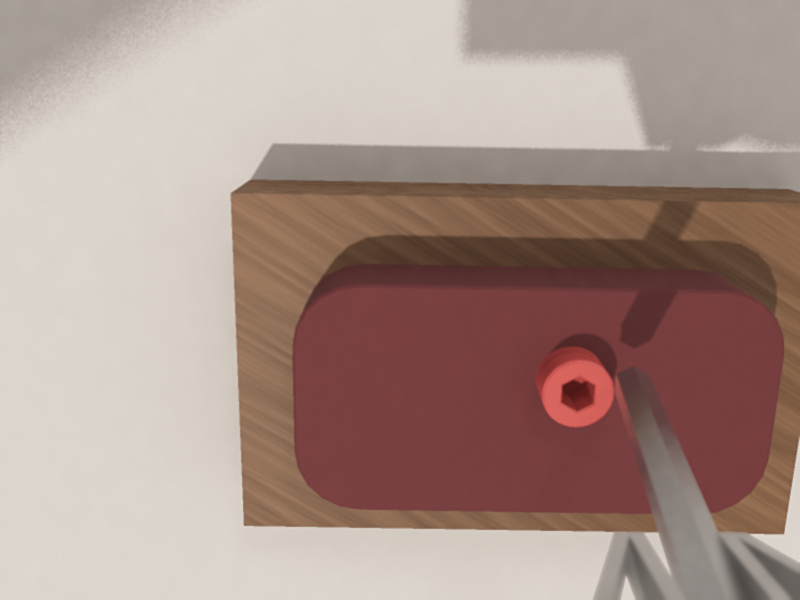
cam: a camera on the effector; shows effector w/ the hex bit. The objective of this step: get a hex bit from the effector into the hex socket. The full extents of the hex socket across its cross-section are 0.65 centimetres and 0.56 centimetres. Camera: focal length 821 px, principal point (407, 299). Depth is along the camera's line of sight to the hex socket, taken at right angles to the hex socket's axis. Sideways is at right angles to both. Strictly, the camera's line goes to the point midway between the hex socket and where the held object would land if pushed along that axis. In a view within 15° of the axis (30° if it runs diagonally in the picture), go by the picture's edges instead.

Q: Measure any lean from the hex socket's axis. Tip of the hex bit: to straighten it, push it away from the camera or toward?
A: Toward
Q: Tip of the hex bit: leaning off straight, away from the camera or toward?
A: Away
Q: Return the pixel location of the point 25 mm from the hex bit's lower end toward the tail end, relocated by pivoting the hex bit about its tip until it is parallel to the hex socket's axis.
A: (681, 451)
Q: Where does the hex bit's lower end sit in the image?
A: (631, 382)
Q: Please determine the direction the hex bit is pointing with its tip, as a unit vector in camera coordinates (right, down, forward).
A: [0.13, -0.26, 0.96]
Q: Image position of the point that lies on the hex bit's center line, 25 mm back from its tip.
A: (657, 450)
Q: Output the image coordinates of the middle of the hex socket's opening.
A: (578, 394)
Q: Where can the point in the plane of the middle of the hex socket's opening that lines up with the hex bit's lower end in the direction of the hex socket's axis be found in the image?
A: (623, 371)
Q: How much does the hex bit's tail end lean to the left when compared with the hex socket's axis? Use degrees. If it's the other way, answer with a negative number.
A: 6
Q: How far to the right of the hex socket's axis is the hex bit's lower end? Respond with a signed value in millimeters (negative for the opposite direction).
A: 8.4
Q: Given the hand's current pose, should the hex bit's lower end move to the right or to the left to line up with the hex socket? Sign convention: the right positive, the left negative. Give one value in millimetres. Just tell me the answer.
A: -8.4
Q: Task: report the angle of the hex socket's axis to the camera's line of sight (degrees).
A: 25°
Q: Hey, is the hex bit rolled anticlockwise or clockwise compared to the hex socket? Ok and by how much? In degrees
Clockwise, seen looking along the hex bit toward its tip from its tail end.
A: anticlockwise, 1°
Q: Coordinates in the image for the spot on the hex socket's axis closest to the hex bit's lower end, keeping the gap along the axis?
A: (584, 406)
